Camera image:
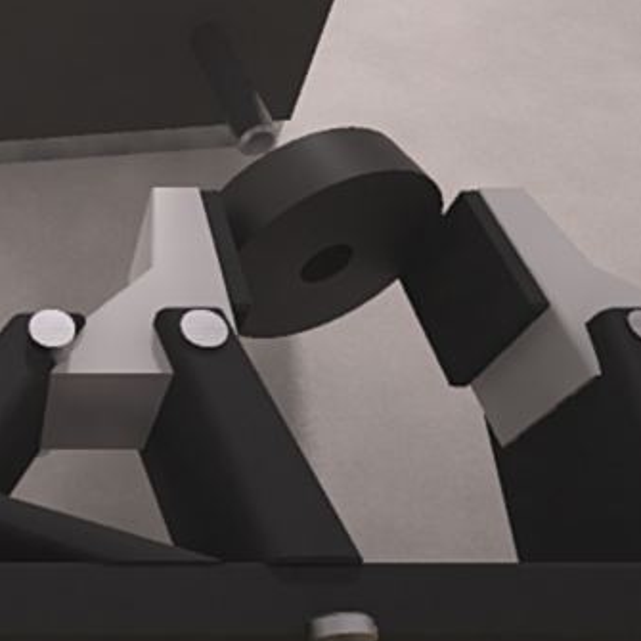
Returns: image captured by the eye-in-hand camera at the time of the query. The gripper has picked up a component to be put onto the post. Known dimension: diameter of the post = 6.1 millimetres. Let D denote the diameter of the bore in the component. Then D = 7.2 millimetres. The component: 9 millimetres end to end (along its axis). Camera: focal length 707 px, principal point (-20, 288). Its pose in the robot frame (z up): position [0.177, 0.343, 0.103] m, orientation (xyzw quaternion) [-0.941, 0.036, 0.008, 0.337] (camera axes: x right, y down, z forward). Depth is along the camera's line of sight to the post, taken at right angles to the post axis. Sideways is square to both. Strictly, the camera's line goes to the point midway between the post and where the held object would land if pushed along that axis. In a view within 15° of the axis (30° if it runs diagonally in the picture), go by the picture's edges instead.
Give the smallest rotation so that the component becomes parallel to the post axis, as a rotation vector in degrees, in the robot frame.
[2, 0, -10]

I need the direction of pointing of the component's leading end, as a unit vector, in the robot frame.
[-0.18, 0.98, -0.03]

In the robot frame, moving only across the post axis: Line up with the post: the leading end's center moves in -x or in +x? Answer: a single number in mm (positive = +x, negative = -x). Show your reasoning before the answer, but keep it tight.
Move right ≈ 0.6 mm, along [0.85, 0.00, 0.53]
Move away from the camera ≈ 0.0 mm, along [0.53, 0.00, -0.85]
x: 0.6 × 0.85 + 0.0 × 0.53 = 0.5 mm
Final answer: +0.5

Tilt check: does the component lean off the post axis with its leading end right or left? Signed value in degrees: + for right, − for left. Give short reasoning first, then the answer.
Leading end at (291, 219)
10 mm back along its center line: (330, 269)
If it were straight, that would be at (317, 272)
The difference has a component of 13.4 px right
At about 8.36 px/mm, that's 13.4 / 8.36 = 1.6 mm
Its back end leans asin(1.6 / 10) = 9° that way, so its leading end points left
Final answer: -9

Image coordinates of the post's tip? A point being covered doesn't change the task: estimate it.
(259, 143)

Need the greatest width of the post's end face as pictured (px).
33

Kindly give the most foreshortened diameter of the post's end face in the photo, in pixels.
21

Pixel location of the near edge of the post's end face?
(255, 134)

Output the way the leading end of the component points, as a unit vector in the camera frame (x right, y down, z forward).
[-0.24, -0.73, 0.64]

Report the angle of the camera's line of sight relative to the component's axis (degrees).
56

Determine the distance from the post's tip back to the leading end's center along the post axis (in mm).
16.0

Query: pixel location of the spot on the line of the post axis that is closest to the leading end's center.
(295, 217)

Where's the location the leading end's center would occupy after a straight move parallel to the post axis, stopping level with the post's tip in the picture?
(255, 145)
